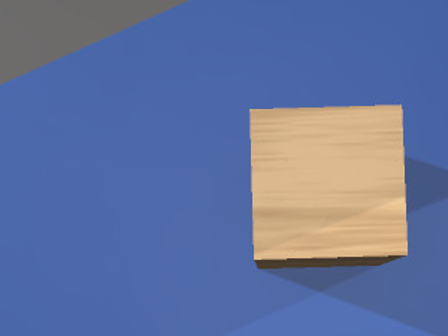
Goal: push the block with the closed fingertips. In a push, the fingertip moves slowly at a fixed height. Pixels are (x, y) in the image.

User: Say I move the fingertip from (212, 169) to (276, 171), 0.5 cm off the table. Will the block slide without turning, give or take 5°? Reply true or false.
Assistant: false
